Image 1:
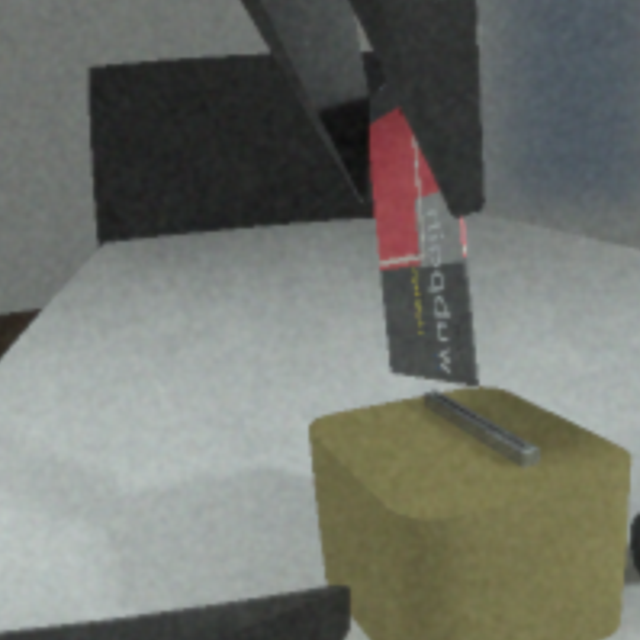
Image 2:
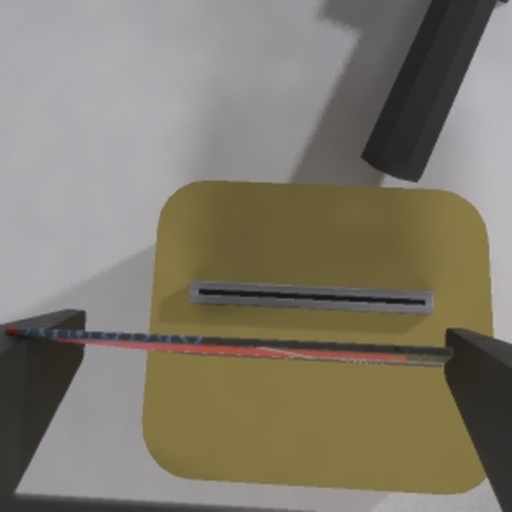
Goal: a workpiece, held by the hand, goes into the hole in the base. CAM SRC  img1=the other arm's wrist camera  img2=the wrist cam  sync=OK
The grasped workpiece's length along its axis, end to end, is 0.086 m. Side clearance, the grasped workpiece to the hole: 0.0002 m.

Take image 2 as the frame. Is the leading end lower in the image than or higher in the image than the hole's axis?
lower

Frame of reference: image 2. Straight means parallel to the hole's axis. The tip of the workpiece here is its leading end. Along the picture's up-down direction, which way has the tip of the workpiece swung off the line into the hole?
Downward
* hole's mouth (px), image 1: [475, 417]
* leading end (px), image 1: [429, 379]
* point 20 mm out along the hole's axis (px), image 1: [474, 351]
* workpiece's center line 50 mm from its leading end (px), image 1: [412, 198]
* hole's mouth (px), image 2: [310, 296]
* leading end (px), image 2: [311, 358]
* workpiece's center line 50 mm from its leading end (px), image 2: [269, 351]
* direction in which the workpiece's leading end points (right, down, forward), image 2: [0.22, 0.33, 0.92]
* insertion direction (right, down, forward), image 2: [0.04, 0.31, 0.95]
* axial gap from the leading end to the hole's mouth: 14.0 mm
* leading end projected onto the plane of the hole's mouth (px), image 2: [308, 358]
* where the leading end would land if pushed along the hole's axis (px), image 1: [431, 426]

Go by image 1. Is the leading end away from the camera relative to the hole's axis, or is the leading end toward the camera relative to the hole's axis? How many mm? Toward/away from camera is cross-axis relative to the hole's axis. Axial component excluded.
toward, 6.3 mm

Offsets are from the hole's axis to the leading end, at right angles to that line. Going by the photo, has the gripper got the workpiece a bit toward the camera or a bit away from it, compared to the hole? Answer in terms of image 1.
A bit toward the camera, 6.3 mm.
